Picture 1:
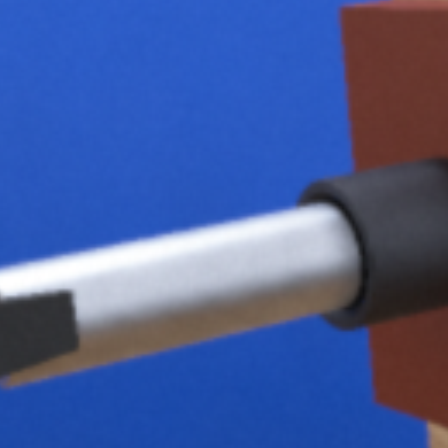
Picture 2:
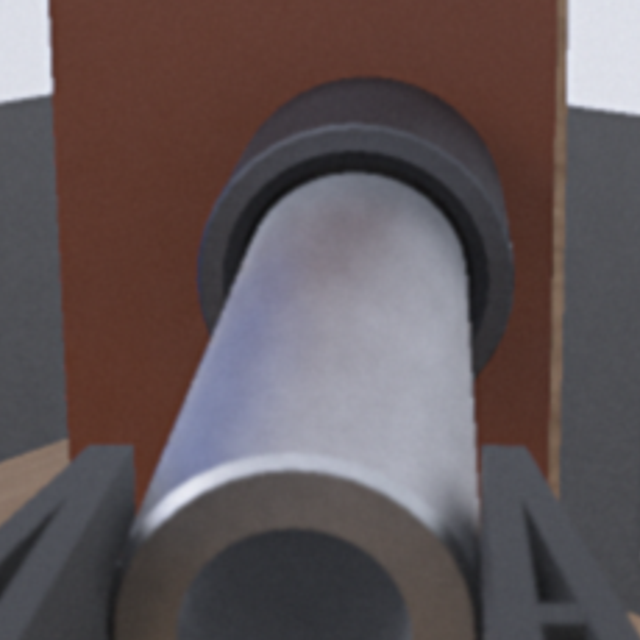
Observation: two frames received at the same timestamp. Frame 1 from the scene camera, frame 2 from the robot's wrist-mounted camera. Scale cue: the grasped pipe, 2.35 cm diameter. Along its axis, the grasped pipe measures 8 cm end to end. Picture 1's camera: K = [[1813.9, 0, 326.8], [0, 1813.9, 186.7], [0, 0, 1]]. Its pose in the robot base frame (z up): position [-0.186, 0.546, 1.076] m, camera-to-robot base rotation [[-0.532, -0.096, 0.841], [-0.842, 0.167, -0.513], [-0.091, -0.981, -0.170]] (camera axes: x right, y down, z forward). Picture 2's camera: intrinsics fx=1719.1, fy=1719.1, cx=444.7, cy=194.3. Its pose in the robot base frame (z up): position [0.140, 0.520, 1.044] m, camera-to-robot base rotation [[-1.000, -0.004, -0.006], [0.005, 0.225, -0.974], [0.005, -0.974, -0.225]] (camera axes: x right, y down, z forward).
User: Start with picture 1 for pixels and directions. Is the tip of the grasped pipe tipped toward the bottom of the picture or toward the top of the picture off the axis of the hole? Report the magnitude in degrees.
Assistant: 0°
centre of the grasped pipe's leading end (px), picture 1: (331, 255)
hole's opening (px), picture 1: (331, 255)
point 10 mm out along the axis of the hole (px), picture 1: (293, 264)
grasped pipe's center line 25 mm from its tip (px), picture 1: (232, 277)
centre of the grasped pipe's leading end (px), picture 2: (355, 281)
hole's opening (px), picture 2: (355, 281)
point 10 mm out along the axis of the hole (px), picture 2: (351, 308)
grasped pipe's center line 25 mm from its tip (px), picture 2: (343, 354)
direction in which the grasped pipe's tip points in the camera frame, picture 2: [0.00, -0.23, 0.97]
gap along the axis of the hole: 0.2 mm
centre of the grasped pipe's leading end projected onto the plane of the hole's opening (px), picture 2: (355, 280)
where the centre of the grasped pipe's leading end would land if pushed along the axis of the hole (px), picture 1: (331, 255)

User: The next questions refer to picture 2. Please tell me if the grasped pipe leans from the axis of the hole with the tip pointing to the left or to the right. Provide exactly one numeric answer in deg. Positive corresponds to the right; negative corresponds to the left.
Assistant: 0
